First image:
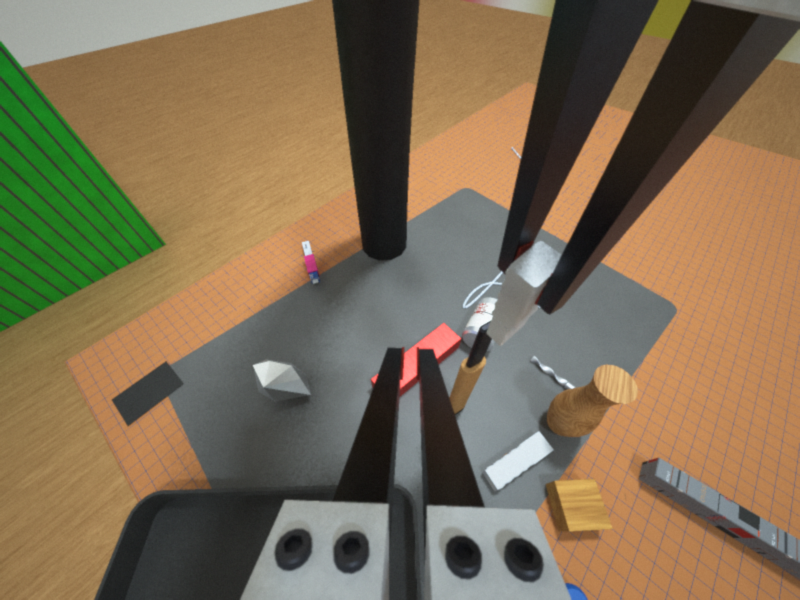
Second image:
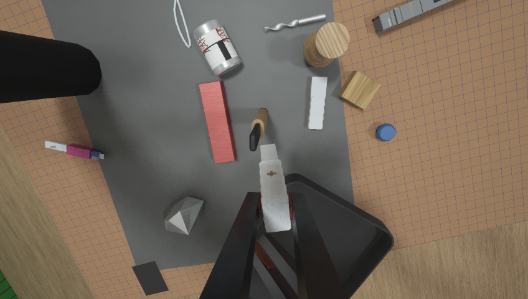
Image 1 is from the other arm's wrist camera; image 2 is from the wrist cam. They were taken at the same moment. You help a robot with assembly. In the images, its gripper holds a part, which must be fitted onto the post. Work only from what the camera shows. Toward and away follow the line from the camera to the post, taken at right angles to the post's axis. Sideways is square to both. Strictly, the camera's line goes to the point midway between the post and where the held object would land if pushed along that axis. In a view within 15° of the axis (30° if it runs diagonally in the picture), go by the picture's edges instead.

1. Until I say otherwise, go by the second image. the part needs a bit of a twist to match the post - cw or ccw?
cw
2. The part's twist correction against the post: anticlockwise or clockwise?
The twist correction is clockwise.
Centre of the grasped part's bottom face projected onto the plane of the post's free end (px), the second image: [269, 150]
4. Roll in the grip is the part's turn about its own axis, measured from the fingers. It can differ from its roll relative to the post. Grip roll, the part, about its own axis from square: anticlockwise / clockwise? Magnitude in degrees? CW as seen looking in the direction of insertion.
Anticlockwise, 7 deg
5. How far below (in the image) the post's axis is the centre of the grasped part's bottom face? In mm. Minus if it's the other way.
5
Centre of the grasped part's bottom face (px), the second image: [269, 156]
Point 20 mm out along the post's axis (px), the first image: [498, 304]
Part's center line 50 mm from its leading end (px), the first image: [529, 280]
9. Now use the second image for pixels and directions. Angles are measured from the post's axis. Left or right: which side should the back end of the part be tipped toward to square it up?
Left
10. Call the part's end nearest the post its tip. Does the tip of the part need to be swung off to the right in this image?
Yes.
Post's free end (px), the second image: [252, 142]
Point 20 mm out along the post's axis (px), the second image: [250, 149]
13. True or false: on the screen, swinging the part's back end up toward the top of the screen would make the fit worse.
False
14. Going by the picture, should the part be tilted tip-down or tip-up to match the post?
tip-down
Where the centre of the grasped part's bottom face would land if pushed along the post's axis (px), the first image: [497, 344]
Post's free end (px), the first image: [489, 324]
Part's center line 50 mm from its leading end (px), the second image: [275, 202]
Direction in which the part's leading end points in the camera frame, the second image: [-0.05, -0.43, 0.90]
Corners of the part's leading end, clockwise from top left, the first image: [485, 333], [510, 311], [524, 324], [500, 346]
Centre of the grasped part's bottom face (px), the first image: [505, 328]
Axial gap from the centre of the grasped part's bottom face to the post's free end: 17 mm
